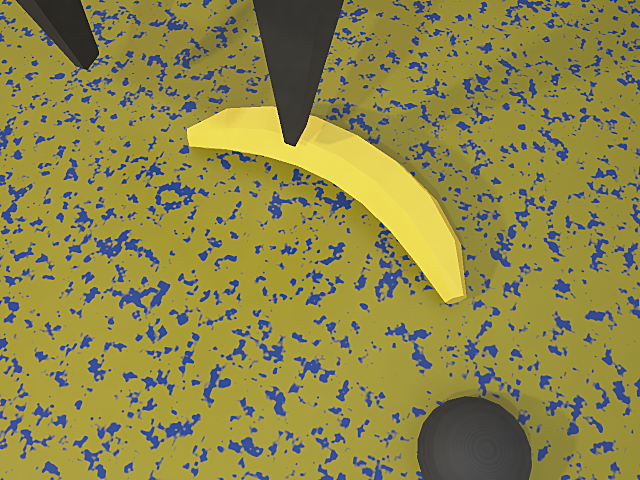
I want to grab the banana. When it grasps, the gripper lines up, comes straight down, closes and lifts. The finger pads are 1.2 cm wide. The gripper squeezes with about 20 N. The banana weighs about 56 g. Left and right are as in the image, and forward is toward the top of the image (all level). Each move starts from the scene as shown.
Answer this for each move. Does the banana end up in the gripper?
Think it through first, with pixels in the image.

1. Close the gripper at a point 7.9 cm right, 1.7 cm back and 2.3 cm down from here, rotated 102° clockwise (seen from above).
Open fingertips: (299, 236) and (417, 87)
Their height above the table: 1.0 cm
Way in: clear.
The fingers overlap it by 1.4 cm from their tips.
Width at the pads: 2.7 cm
Once gripped, the pads press on it head-on.
Weight: about 56 g
Center of mass: (340, 172), 0.7 cm horizontally from the middle of where it's gripped
The pads can hold that.
Answer: Yes

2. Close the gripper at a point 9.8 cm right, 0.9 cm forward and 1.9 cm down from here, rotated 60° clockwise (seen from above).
Open fingertips: (384, 29) and (419, 198)
Their height above the table: 1.4 cm
Way in: a finger hits the banana at (411, 189).
Answer: No

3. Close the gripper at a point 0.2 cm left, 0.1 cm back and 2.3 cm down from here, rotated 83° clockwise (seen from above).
Open fingertips: (151, 218) and (229, 52)
Their height above the table: 0.9 cm
Way in: clear.
The fingers overlap it by 0.4 cm from their tips.
They meet a corner or a slope.
That's too steep for friction to hold.
Answer: No

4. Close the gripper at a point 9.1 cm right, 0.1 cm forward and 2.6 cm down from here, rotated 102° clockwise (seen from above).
Open fingertips: (325, 202) and (436, 62)
Their height above the table: 0.7 cm
Way in: clear.
The fingers overlap it by 1.7 cm from their tips.
Width at the pads: 2.8 cm
Once gripped, the pads press on it head-on.
Weight: about 56 g
Center of mass: (340, 172), 0.7 cm horizontally from the middle of where it's gripped
The pads can hold that.
Answer: Yes

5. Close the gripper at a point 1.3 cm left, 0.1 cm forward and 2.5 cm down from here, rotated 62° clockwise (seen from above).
Open fingertips: (175, 49) and (169, 220)
Their height above the table: 0.8 cm
Way in: clear.
Between the pads: nothing. They close 0.1 cm to the side of it.
Answer: No
